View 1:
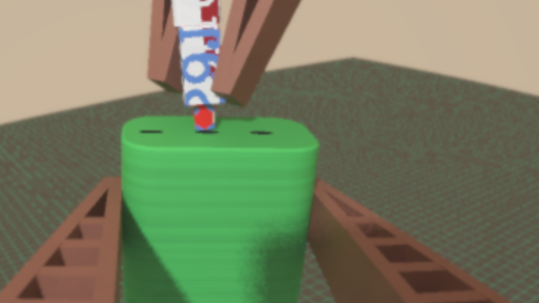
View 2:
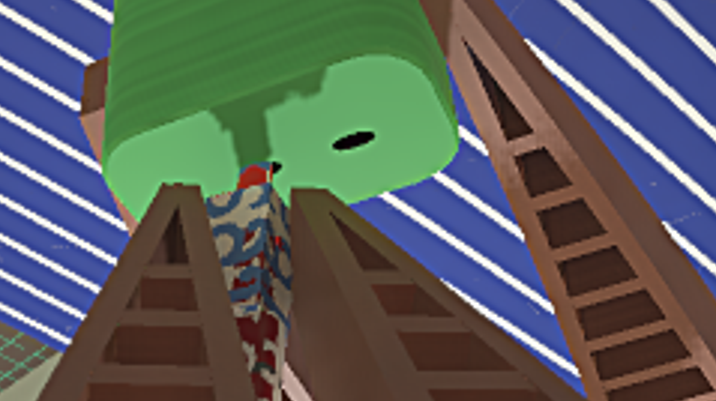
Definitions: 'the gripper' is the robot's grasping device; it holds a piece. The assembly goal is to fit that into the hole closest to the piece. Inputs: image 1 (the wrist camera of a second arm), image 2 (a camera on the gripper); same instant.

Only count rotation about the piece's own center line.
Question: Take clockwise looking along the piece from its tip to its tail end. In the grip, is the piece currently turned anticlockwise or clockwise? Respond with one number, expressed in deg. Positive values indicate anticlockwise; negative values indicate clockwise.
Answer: -32
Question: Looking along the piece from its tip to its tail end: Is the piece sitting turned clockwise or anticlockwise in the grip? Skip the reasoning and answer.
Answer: Clockwise
